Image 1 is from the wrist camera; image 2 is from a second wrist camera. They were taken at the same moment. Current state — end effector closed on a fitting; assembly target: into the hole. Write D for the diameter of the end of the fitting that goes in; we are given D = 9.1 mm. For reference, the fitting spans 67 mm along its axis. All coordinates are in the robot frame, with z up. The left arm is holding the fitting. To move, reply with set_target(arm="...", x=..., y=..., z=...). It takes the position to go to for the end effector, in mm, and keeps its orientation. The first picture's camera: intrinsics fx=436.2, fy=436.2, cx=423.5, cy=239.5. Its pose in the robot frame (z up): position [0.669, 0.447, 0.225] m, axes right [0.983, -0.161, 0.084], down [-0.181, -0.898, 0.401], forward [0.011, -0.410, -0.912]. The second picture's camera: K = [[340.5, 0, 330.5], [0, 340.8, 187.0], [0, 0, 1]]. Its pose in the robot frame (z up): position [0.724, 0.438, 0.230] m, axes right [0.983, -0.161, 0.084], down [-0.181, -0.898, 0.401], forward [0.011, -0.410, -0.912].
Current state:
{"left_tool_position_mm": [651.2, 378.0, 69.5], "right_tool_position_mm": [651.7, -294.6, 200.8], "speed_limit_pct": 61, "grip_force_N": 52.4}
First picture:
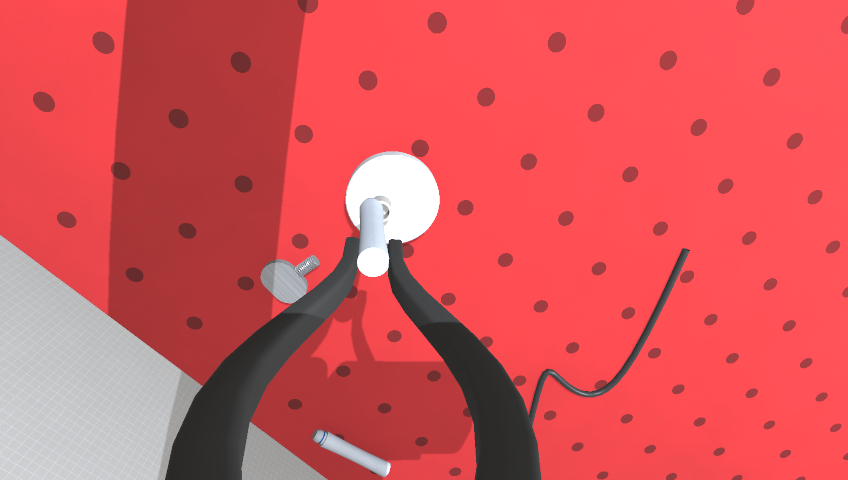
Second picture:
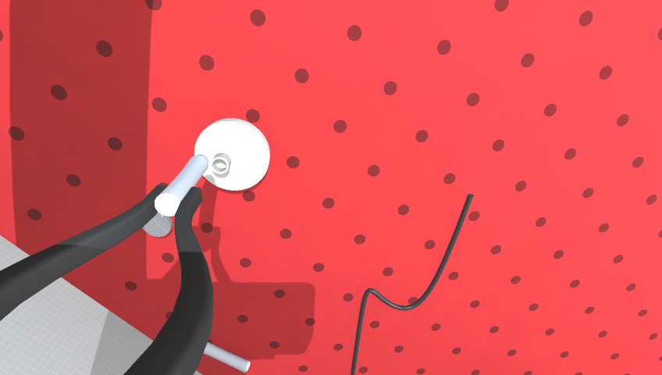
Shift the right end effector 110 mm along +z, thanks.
set_target(arm="right", x=651.7, y=-294.6, z=310.8)
